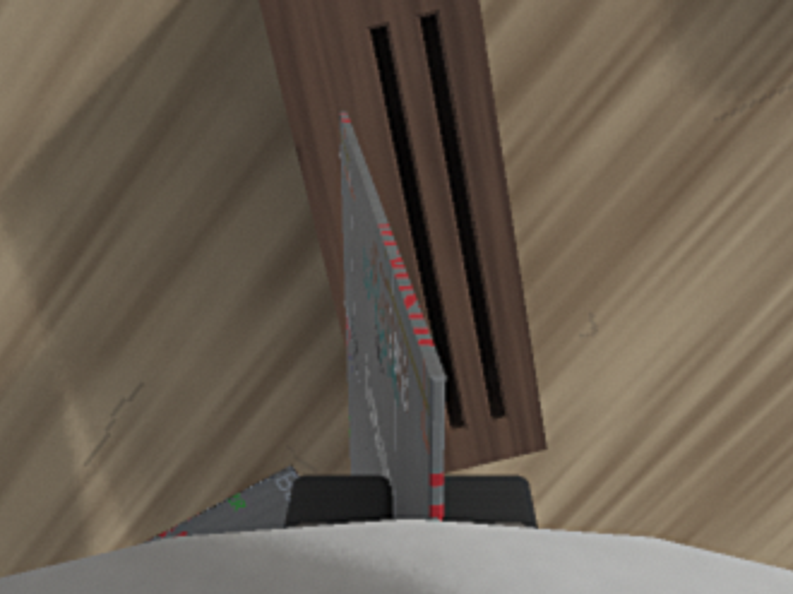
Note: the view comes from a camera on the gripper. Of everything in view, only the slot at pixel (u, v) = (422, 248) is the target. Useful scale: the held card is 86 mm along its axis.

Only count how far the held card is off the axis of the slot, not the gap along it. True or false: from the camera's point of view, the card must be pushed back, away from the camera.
False
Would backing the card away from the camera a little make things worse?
Yes
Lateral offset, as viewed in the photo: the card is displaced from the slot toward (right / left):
Left
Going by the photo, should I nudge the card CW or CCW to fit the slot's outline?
Nudge it 12° CCW.
